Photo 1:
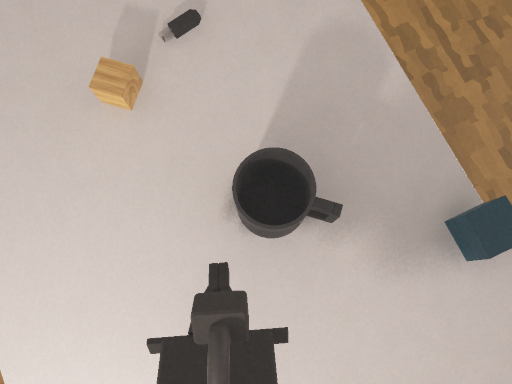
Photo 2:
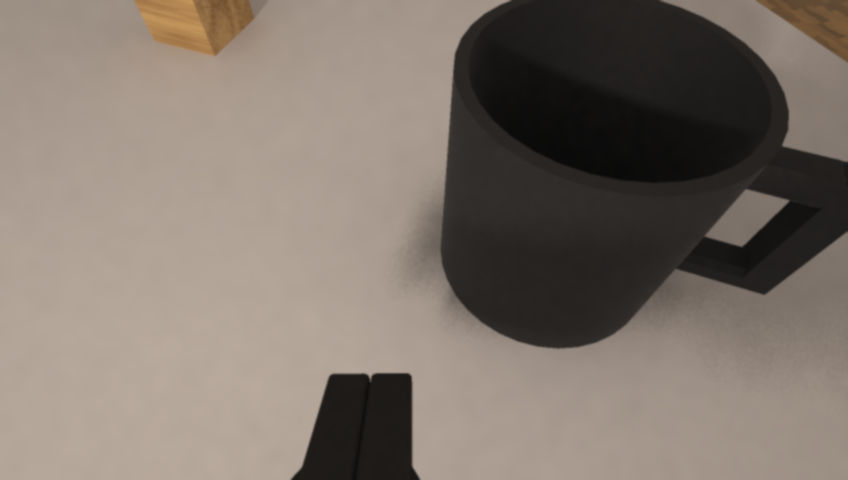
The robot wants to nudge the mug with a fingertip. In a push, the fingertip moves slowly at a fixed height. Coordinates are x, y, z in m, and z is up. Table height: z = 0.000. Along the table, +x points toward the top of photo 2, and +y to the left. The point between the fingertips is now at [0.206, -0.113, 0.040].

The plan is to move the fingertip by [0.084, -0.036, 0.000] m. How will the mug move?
It slides, and turns clockwise by about 40° (seen from above).

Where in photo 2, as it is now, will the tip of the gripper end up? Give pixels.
[500, 141]

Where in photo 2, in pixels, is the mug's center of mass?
[584, 199]
